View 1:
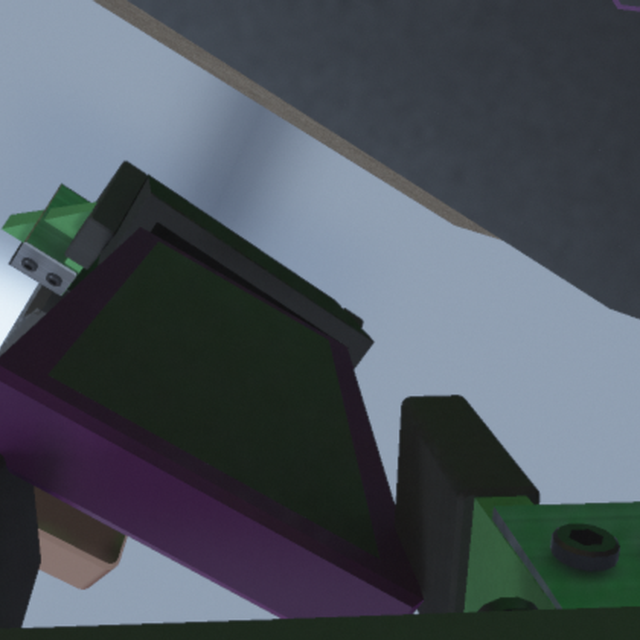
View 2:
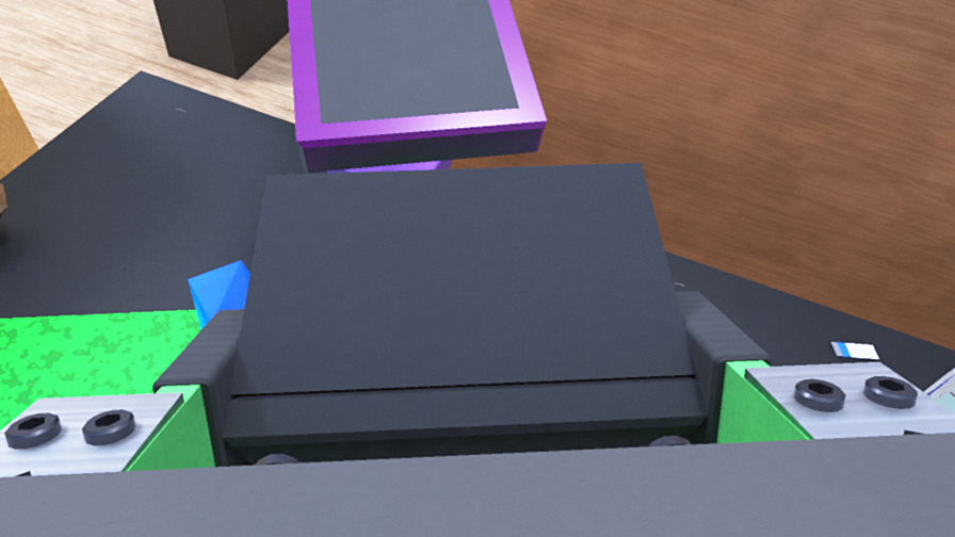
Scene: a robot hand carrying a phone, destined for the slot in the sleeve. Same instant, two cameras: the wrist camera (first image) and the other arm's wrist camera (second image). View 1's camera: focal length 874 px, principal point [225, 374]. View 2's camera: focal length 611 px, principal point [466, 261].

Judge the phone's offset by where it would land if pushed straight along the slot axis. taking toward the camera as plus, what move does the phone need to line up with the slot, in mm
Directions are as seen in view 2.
+2.9 mm
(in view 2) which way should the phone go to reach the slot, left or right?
right
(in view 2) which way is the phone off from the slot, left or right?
left
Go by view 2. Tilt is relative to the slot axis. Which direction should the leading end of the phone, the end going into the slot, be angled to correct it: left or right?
left
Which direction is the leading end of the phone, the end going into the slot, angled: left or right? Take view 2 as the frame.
right
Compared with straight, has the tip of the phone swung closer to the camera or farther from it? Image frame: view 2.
farther
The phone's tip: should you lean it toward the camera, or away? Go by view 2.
toward
